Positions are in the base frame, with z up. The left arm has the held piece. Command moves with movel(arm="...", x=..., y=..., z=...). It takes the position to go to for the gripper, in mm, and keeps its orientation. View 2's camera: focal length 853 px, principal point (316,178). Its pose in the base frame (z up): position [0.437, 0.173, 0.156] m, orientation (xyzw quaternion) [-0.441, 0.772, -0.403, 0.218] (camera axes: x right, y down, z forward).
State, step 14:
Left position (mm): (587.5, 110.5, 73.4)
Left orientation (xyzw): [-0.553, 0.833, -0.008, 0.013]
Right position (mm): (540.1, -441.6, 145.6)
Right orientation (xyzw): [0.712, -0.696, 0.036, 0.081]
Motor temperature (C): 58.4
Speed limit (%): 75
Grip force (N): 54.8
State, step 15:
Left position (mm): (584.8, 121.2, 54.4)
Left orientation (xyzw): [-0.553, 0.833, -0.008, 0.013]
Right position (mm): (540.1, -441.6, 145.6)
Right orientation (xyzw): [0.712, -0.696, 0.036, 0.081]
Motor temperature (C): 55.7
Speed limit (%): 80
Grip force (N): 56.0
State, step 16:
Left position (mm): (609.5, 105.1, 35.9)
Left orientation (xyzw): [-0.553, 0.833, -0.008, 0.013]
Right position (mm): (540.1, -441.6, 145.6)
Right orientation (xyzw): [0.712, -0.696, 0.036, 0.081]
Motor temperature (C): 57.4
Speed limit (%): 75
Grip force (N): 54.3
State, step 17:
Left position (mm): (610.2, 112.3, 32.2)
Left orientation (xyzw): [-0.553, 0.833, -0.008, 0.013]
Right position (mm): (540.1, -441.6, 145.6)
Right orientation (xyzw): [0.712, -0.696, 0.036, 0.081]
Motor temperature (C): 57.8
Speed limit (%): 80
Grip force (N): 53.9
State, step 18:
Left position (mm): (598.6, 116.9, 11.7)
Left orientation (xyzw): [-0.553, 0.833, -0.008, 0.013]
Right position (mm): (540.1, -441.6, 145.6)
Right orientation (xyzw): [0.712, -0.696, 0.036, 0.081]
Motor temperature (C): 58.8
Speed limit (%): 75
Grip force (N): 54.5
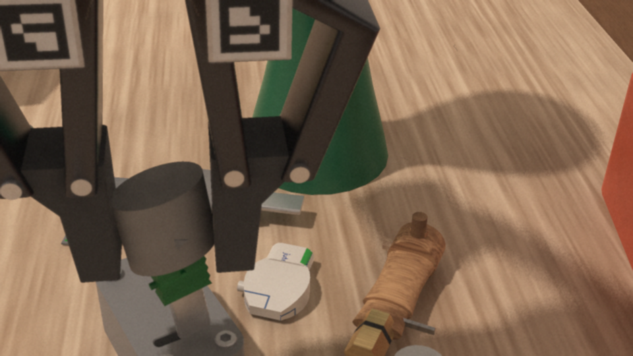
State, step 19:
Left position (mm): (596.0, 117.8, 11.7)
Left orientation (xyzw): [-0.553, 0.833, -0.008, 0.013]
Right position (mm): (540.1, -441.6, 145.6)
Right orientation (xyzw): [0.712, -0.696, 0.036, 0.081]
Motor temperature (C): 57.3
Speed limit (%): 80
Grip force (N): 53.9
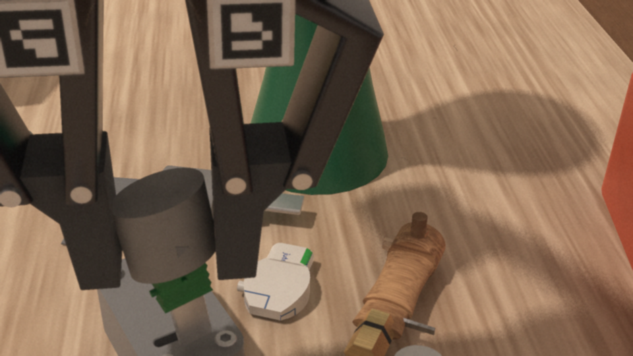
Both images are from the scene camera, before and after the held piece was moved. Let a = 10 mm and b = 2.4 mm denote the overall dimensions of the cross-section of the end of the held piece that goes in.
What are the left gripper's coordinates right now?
(596.0, 117.8, 11.7)

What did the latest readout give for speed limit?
80%
